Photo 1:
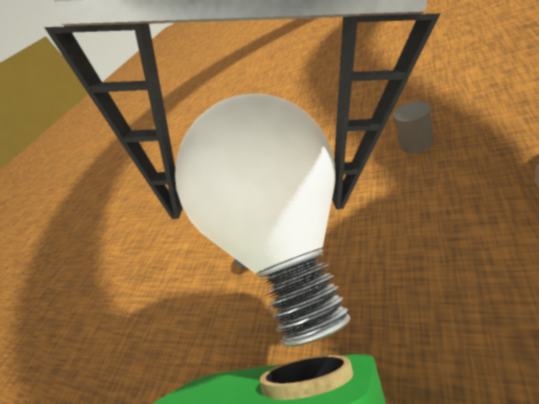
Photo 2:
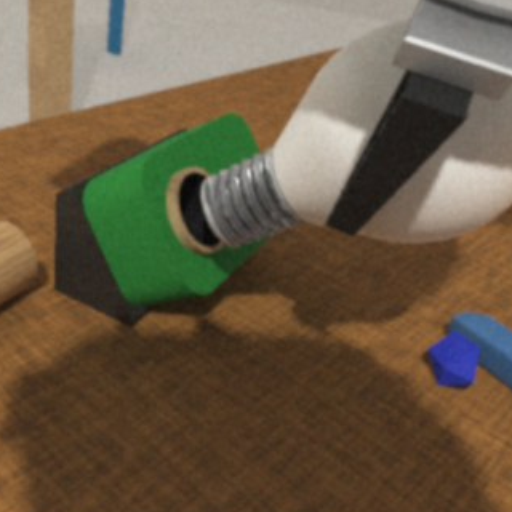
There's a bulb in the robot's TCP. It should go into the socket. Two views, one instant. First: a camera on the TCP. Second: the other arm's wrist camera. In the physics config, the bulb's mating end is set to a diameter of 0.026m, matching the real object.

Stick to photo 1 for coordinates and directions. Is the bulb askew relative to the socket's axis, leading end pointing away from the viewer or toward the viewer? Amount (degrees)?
Away, 2°

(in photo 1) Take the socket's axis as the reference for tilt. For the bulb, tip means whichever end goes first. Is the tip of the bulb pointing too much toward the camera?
No

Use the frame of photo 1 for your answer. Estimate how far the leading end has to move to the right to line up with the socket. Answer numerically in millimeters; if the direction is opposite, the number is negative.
-7

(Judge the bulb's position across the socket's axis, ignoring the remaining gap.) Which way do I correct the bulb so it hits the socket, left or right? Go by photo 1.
left

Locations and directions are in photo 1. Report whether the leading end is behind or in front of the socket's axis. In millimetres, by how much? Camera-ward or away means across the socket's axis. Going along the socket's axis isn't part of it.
0 mm

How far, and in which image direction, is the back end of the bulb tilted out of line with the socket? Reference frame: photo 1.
9° to the left

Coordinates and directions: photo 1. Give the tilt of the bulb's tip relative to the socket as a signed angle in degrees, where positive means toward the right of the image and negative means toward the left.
+9°
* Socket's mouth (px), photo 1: (304, 369)
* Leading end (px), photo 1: (316, 332)
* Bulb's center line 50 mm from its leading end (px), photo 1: (265, 199)
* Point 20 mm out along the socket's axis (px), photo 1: (291, 307)
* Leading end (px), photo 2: (221, 213)
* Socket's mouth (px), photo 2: (203, 209)
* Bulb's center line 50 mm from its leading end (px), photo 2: (374, 149)
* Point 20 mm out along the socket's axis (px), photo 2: (253, 194)
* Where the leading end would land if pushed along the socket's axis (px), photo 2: (196, 220)
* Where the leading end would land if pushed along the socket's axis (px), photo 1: (324, 365)
